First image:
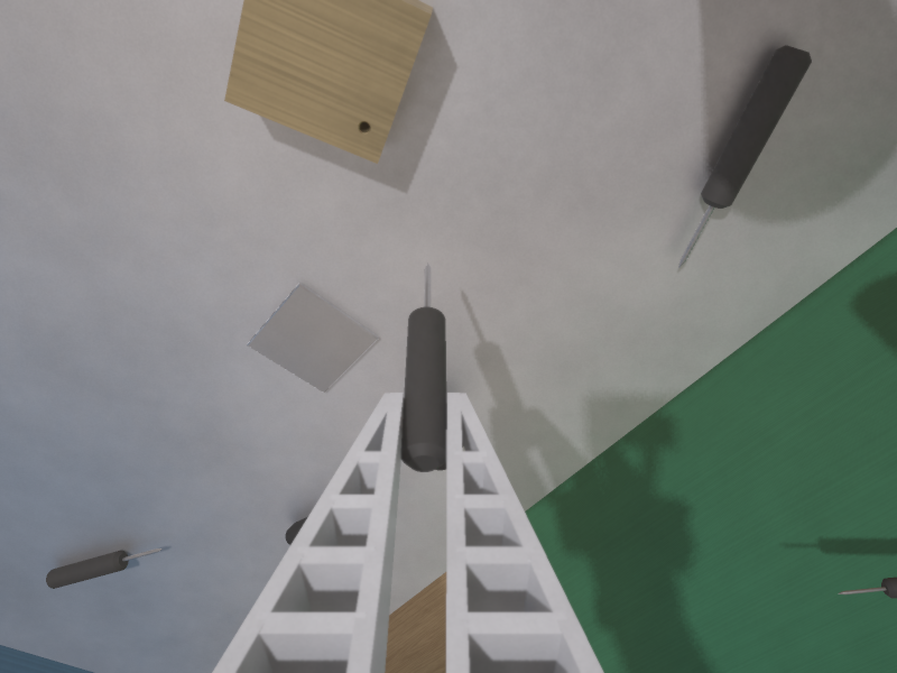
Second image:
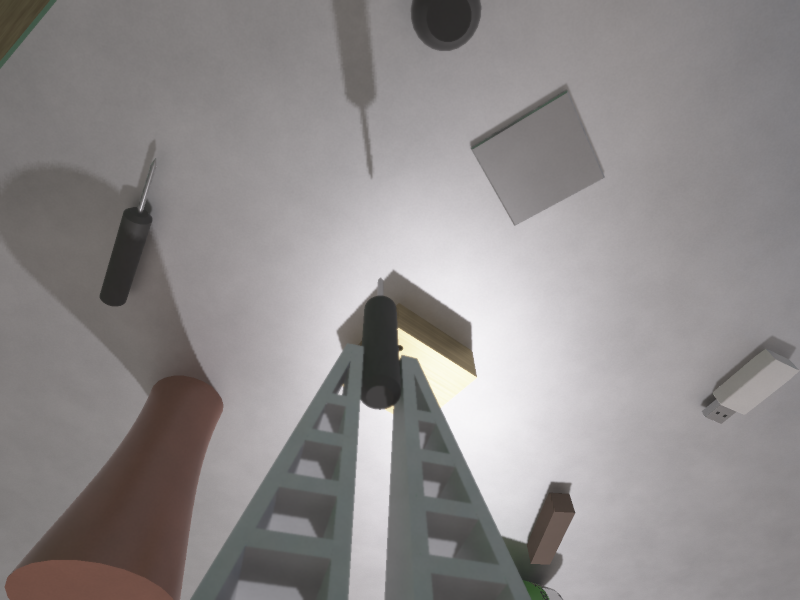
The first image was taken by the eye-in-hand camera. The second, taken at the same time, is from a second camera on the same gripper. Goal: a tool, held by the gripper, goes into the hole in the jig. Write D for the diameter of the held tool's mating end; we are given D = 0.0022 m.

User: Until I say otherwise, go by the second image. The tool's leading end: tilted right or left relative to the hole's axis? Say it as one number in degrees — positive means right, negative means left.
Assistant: -2
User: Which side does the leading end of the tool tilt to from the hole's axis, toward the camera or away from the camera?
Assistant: Away
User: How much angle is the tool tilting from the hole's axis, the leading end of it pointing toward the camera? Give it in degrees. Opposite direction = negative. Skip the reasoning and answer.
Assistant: -9
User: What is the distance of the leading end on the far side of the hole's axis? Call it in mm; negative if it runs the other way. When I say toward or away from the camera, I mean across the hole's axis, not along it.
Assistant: -43.9
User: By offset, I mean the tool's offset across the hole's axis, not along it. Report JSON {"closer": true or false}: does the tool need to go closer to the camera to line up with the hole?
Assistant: {"closer": false}
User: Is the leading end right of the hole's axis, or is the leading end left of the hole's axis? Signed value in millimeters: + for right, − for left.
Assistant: -8.4
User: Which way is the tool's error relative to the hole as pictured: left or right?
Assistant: Left
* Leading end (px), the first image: (428, 263)
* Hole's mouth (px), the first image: (364, 127)
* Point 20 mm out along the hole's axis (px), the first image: (355, 147)
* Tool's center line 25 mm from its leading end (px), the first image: (427, 314)
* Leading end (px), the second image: (380, 277)
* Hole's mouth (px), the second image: (399, 348)
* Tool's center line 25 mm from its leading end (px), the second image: (380, 306)
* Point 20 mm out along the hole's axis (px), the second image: (398, 378)
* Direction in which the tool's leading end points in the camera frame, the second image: [-0.03, -0.43, 0.90]
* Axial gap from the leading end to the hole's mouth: 9.9 mm
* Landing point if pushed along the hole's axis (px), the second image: (381, 264)
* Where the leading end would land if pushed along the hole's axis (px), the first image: (429, 249)
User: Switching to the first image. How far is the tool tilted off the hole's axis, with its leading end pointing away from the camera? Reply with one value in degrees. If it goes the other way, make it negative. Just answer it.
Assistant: -9
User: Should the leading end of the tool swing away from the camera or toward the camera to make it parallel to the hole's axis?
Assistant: Away
